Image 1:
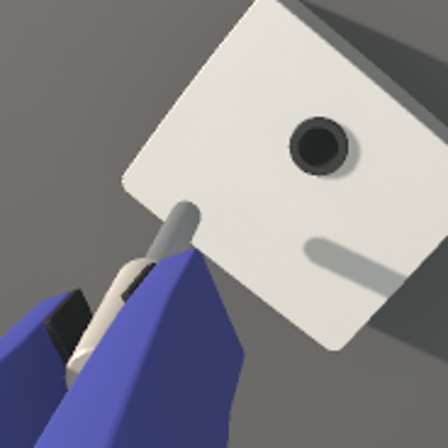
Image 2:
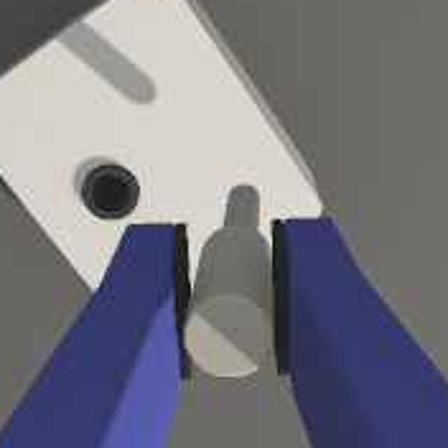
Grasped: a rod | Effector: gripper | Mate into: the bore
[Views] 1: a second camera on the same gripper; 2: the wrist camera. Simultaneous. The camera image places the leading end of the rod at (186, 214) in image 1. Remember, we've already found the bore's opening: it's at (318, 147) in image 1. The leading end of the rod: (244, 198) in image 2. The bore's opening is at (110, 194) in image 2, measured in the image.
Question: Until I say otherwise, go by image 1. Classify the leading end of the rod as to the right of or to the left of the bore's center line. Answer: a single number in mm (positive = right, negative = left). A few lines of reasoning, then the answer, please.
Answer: Tip at (186, 214), bore at (318, 147)
Gap along the axis ≈ 14.3 mm
Pushed straight in, it lands at (201, 198)
Its miss has a component of 120.7 px left
Scale that way ≈ 3.73 px/mm
Offset = 120.7 / 3.73 = 32.4 mm
So: -32.4
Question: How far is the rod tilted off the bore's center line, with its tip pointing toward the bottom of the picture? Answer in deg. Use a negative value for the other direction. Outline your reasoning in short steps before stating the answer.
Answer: Tip at (186, 214)
20 mm back along its center line: (170, 246)
If it were straight, that would be at (163, 240)
The difference has a component of 5.6 px toward the bottom of the picture
At about 4.2 px/mm, that's 5.6 / 4.2 = 1.3 mm
Its back end leans asin(1.3 / 20) = 4° that way, so its tip points toward the top of the picture
So: -4
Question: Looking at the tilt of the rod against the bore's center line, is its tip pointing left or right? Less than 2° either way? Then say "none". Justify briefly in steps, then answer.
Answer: Tip at (186, 214)
20 mm back along its center line: (170, 246)
If it were straight, that would be at (163, 240)
The difference has a component of 6.8 px right
At about 4.1 px/mm, that's 6.8 / 4.1 = 1.7 mm
Its back end leans asin(1.7 / 20) = 5° that way, so its tip points left
So: left
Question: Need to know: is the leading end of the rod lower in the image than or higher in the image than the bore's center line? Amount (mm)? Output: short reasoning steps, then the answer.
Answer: Tip at (186, 214), bore at (318, 147)
Gap along the axis ≈ 14.3 mm
Pushed straight in, it lands at (201, 198)
Its miss has a component of 47.1 px toward the bottom of the picture
Scale that way ≈ 3.72 px/mm
Offset = 47.1 / 3.72 = 12.7 mm
So: lower, 12.7 mm
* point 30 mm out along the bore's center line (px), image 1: (301, 177)
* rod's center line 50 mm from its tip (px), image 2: (235, 273)
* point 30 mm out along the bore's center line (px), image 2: (95, 240)
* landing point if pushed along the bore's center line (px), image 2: (242, 178)
